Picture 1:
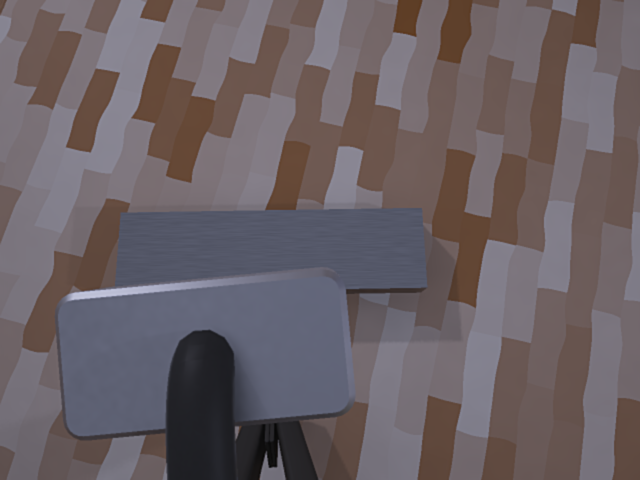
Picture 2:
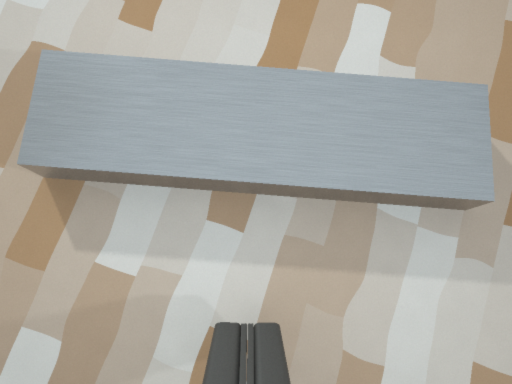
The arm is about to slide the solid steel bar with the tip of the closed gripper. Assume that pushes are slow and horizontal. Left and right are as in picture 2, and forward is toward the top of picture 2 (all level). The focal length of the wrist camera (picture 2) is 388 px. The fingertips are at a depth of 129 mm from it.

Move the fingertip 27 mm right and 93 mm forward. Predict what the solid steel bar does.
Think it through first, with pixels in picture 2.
The push goes from [247, 341] to [317, 85].
In picture 2, it goes mostly up.
The center of mass is at [260, 132].
The push's line passes right of the center of mass.
Pushing up, right of the center of mass, turns it counterclockwise.
Answer: It slides, and turns counterclockwise by about 30° (seen from above).

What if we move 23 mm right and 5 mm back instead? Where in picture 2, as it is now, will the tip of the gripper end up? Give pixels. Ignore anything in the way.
[317, 355]

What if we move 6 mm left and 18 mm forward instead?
[229, 286]

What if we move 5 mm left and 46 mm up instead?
[225, 375]

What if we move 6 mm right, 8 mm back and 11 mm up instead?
[265, 373]

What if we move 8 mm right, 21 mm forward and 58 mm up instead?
[285, 276]
